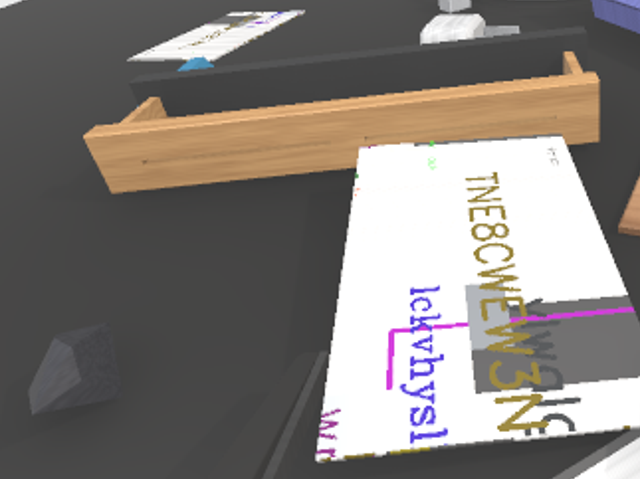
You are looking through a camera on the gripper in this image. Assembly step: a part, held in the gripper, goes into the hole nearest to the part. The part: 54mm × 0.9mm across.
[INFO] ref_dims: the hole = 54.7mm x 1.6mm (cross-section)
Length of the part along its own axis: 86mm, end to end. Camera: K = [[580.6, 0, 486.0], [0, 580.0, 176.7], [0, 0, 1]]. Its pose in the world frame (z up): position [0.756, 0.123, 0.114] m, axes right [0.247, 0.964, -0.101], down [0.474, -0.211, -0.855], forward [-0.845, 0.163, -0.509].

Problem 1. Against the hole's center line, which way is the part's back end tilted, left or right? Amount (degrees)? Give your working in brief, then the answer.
Tip at [461, 140]
50 mm back along its center line: [479, 271]
If it were straight, that would be at [461, 257]
The difference has a component of 18.1 px right
At about 5.1 px/mm, that's 18.1 / 5.1 = 3.5 mm
Its back end leans asin(3.5 / 50) = 4° that way, so its tip points left
So: right, 4°
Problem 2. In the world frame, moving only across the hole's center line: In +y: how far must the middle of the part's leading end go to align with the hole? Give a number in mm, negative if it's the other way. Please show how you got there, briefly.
Move right ≈ -0.3 mm, along [0.21, 0.97, -0.13]
Move away from the camera ≈ 1.1 mm, along [-0.03, -0.12, -0.99]
y: -0.3 × 0.97 + 1.1 × -0.12 = -0.4 mm
So: -0.4
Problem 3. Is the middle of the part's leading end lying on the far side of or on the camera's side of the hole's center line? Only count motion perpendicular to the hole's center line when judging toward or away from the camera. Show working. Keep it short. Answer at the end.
Tip at [461, 140], hole at [460, 128]
Gap along the axis ≈ 9.8 mm
Pushed straight in, it lands at [461, 125]
Its miss has a component of 3.6 px towards the camera
Scale that way ≈ 3.19 px/mm
Offset = 3.6 / 3.19 = 1.1 mm
So: camera's side
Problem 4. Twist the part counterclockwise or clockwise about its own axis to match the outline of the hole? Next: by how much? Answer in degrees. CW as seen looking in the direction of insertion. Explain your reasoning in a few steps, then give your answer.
Across its tip, its midline runs from [365, 147] to [555, 134]
Matched to the hole, that would run from [366, 153] to [555, 128]
So it's rolled about 5° clockwise
So: counterclockwise, 5°
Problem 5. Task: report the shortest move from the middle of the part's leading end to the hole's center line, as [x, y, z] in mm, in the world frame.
[-0.1, -0.4, -1.1]
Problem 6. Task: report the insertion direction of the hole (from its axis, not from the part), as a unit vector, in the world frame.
[-0.98, 0.21, 0.00]
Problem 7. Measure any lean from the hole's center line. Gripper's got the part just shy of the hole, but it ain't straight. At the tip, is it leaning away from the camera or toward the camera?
Toward
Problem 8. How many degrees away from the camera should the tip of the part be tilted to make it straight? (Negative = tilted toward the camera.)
4°
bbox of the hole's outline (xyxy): [367, 116, 554, 141]
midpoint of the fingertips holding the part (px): [492, 356]
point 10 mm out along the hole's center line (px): [460, 144]
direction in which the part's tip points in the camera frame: [-0.10, -0.57, 0.82]
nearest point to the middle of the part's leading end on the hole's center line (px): [460, 144]
